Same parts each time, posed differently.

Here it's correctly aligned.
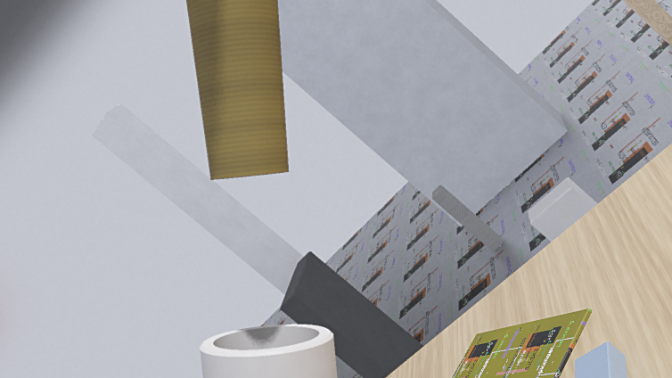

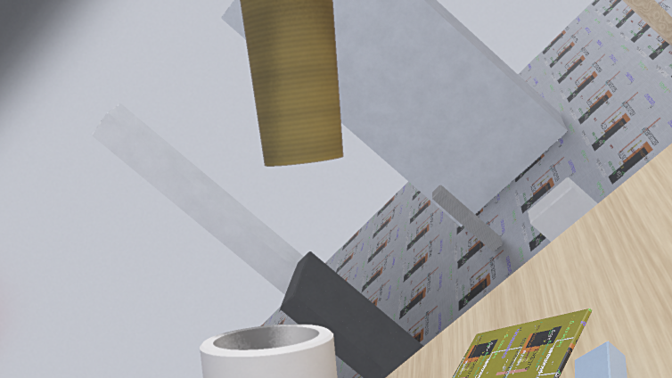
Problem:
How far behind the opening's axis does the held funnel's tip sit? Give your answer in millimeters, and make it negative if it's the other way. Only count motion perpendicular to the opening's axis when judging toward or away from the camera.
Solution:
-0.2

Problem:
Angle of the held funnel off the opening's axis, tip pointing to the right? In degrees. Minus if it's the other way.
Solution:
1

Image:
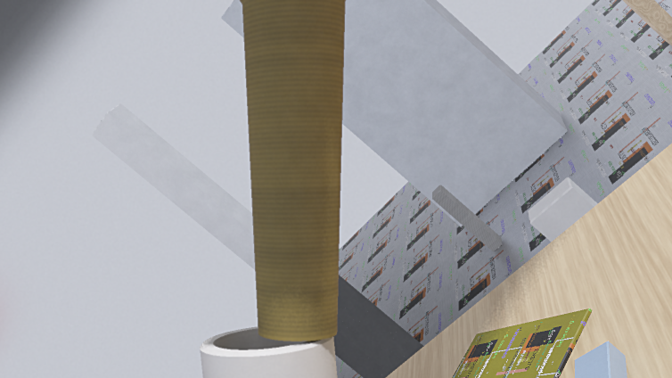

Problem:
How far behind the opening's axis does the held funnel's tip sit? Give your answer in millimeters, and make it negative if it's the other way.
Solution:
-1.8

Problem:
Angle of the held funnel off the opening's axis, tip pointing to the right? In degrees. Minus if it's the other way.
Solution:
-5

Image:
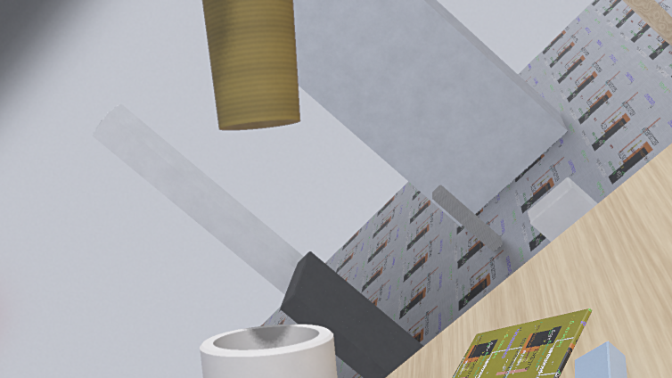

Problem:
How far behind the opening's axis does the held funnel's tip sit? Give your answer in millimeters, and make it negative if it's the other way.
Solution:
-3.5

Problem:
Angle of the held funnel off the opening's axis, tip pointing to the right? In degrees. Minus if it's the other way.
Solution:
0

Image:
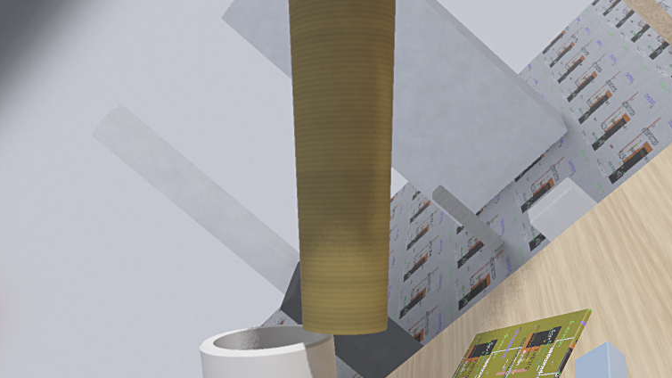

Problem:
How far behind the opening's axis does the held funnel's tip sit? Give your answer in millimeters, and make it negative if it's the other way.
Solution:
-7.4

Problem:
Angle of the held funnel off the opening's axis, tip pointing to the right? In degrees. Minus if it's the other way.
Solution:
-5
